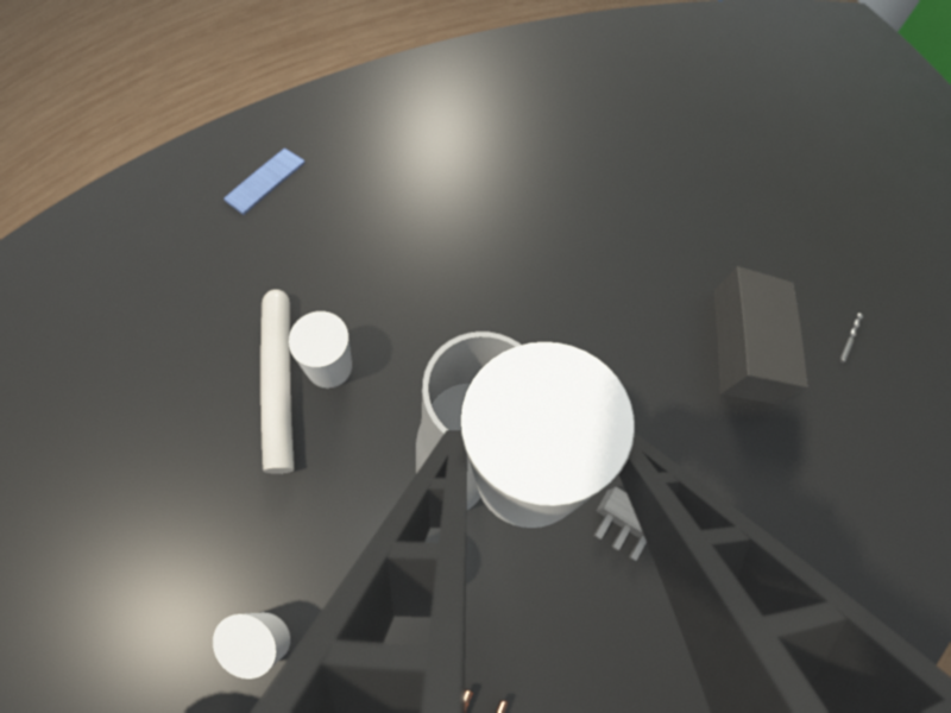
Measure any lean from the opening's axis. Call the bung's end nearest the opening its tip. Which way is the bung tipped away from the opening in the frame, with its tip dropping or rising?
dropping
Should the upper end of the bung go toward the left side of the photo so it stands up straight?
No
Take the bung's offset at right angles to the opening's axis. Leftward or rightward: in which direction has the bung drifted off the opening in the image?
Rightward
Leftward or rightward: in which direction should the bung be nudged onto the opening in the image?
Leftward
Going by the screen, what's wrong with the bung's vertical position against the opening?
It's low
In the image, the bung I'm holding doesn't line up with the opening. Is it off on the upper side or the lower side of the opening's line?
lower
